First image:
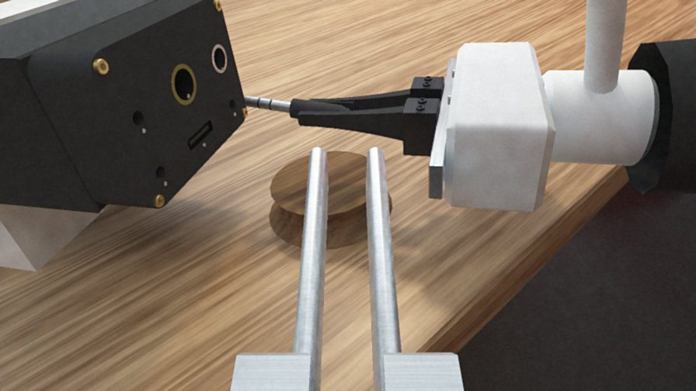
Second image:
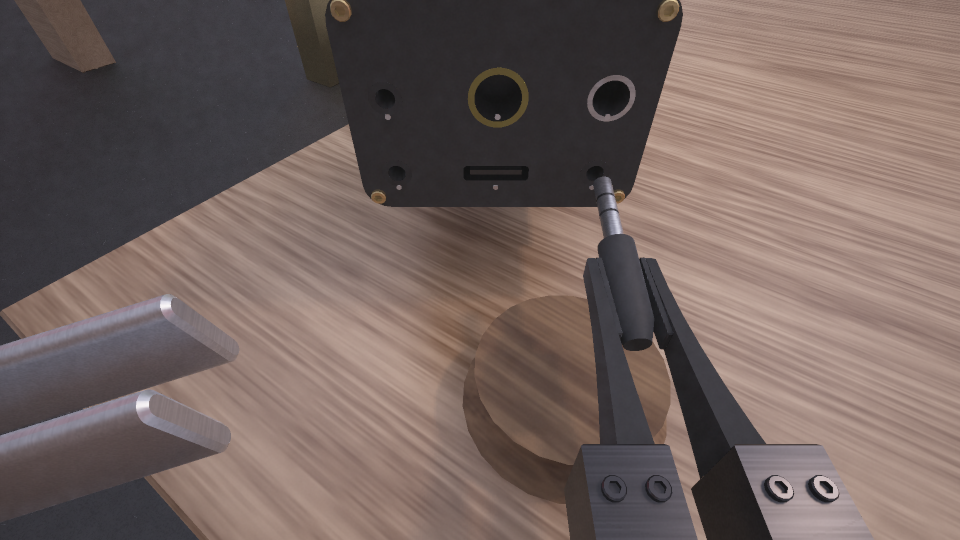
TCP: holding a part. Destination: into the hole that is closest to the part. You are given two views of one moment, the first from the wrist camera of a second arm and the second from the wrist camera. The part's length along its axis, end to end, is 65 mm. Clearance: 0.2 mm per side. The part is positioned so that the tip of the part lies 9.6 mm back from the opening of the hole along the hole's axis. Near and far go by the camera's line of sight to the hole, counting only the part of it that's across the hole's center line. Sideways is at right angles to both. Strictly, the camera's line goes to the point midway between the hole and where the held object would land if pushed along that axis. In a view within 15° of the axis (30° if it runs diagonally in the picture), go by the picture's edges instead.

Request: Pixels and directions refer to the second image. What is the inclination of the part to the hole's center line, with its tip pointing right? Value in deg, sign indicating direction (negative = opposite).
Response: 4
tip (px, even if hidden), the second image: (601, 181)
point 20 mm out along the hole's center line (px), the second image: (605, 205)
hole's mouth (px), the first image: (232, 105)
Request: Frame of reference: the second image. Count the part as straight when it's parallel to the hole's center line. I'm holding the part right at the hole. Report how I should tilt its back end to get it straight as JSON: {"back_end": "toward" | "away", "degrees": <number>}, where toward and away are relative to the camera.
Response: {"back_end": "toward", "degrees": 7}
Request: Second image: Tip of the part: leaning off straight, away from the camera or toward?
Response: Toward
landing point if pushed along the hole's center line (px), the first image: (231, 100)
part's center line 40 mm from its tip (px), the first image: (309, 110)
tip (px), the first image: (245, 100)
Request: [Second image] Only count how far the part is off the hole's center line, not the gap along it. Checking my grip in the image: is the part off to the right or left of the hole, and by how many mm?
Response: Right, 1.4 mm
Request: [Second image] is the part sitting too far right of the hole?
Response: yes
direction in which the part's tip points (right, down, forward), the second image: [0.01, -0.80, 0.59]
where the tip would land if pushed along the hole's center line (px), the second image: (596, 166)
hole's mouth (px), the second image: (594, 173)
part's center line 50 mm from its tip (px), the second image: (627, 298)
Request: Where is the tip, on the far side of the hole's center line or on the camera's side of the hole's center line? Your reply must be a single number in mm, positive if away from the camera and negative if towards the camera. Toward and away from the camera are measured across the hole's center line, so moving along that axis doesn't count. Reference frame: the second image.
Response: -2.5
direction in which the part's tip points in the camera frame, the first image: [-0.96, -0.18, 0.19]
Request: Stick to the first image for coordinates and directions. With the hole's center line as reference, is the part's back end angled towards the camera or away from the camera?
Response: away
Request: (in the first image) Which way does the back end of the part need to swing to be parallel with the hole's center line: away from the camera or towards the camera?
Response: towards
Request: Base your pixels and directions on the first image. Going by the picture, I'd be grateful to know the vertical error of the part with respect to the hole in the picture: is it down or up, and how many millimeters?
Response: Up, 2.6 mm
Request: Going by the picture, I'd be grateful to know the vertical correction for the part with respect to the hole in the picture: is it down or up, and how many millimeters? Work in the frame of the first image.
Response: Down, 2.6 mm
